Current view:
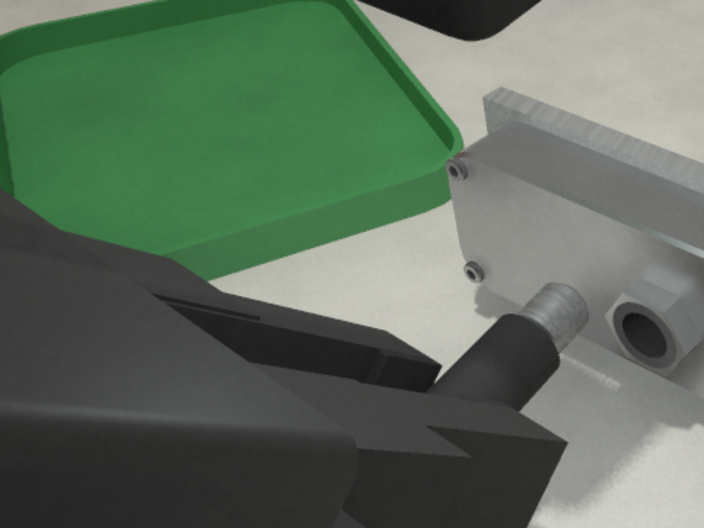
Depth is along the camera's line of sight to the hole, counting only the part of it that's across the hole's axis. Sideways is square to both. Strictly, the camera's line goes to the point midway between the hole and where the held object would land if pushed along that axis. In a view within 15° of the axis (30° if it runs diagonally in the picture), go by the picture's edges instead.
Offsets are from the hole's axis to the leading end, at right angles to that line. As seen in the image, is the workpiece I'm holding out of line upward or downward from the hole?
upward

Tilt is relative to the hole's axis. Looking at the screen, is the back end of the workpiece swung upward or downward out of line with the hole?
downward

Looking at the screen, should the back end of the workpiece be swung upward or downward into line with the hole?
upward
